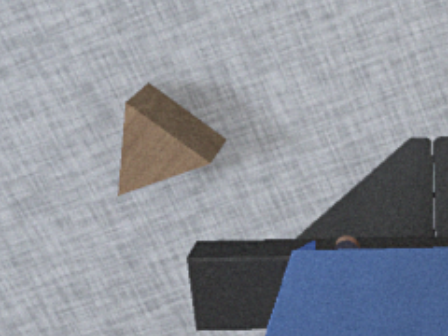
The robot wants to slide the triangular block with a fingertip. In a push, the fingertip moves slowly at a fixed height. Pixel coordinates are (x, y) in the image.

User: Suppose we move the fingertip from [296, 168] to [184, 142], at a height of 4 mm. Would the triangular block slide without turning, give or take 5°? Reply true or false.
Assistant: false
